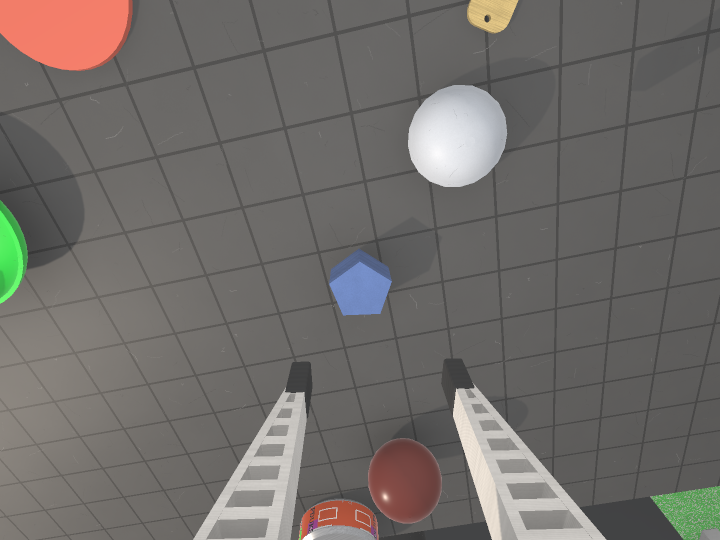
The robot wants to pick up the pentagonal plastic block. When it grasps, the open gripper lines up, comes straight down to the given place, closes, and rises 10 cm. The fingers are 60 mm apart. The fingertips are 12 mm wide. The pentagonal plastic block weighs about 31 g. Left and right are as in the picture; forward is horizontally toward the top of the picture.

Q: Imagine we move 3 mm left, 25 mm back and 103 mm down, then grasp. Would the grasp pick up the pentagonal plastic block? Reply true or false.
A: true

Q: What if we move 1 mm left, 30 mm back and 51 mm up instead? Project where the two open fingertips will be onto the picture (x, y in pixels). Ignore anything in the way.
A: (299, 533) and (464, 528)

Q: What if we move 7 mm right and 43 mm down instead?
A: (331, 323) and (436, 321)
